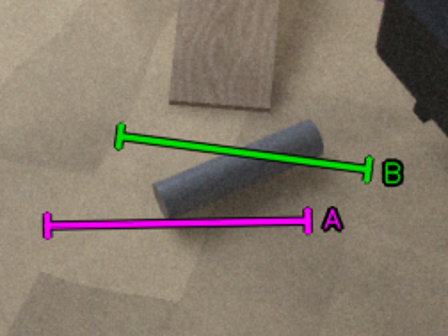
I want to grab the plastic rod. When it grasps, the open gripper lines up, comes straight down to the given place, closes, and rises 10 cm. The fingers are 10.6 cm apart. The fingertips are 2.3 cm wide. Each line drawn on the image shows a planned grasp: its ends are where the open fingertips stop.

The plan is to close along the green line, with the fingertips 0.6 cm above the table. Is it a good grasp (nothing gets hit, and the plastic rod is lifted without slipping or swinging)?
Yes.
